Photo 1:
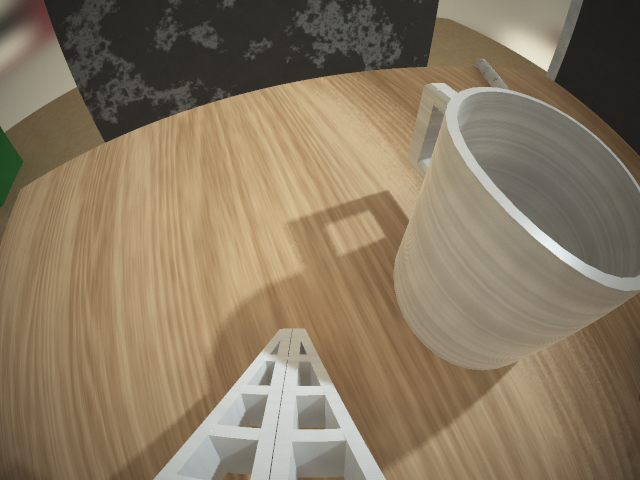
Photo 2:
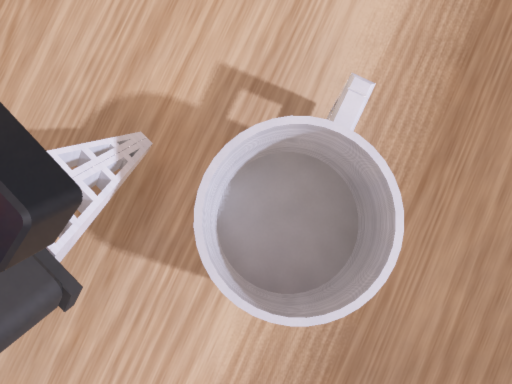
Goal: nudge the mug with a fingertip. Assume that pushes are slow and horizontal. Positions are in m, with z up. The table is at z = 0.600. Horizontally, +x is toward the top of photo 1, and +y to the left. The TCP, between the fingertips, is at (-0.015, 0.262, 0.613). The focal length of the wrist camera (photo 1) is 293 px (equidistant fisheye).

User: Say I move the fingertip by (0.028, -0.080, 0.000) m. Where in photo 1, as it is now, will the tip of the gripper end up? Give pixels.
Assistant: (475, 265)

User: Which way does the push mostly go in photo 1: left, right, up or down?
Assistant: right

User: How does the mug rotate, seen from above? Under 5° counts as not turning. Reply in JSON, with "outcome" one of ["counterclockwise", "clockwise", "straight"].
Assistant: {"outcome": "straight"}

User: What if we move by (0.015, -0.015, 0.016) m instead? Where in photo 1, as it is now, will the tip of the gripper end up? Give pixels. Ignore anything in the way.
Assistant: (333, 280)

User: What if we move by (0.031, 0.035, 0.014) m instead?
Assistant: (205, 246)

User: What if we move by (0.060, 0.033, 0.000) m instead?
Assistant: (232, 211)
